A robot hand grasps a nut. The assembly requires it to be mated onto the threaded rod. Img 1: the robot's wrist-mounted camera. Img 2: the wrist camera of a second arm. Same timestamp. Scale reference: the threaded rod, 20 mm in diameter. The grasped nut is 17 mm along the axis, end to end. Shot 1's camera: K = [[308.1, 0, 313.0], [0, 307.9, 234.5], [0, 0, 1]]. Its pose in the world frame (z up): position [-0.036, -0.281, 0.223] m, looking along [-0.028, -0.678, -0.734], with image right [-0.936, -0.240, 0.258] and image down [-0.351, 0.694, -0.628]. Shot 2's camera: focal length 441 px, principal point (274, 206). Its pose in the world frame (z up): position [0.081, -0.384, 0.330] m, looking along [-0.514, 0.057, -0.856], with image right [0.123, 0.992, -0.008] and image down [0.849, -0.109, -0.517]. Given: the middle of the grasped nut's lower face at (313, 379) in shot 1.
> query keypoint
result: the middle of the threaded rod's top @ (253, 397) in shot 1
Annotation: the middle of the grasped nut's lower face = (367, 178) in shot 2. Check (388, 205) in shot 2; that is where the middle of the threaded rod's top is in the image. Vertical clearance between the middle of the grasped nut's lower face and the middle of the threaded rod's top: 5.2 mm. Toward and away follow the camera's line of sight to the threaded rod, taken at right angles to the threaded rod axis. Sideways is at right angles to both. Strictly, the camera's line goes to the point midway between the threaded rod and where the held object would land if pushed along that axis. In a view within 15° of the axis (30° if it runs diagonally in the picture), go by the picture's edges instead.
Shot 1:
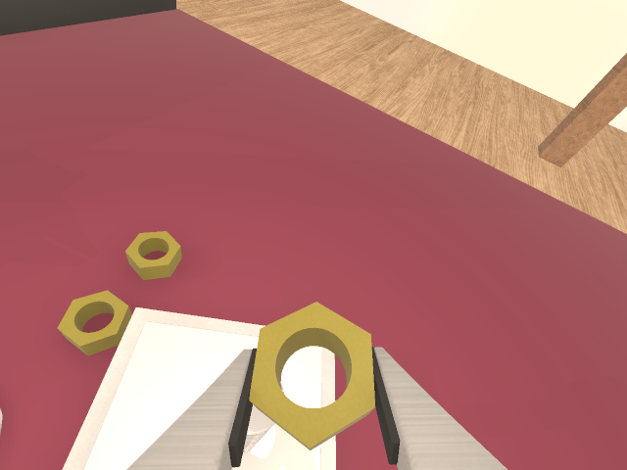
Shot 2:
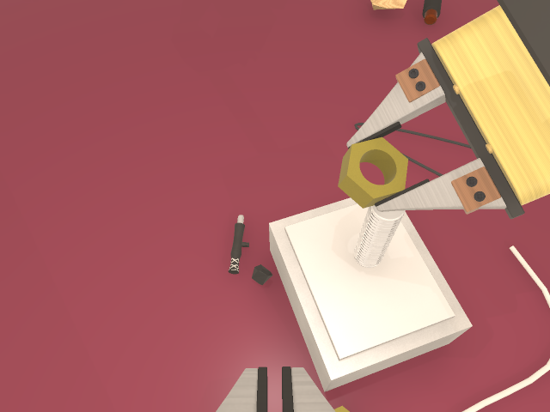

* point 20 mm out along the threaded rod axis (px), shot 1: (262, 378)
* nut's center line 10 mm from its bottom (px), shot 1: (313, 371)
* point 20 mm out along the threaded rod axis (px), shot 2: (396, 185)
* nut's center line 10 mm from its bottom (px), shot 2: (373, 172)
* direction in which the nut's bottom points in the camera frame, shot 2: [-0.15, 0.31, 0.94]
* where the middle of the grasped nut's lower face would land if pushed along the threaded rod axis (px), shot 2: (365, 183)
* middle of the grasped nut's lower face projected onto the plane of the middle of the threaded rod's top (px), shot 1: (309, 383)
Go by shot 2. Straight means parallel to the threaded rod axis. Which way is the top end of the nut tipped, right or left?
It's tipped right.
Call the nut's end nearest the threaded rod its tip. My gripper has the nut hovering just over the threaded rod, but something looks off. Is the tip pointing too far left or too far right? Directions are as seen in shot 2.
Too far left.
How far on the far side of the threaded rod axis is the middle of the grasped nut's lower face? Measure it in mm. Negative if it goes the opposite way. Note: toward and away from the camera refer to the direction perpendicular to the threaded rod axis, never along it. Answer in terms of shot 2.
9.1
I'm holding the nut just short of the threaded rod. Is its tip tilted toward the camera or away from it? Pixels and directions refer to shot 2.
Away from the camera.
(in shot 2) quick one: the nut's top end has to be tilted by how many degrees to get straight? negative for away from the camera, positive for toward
-8.4°
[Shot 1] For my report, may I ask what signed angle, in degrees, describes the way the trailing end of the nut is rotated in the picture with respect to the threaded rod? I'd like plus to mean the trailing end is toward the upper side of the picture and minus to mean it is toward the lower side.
-3.7°
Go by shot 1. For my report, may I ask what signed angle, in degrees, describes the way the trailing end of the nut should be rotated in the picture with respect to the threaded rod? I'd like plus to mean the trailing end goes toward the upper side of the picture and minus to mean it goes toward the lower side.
+3.7°
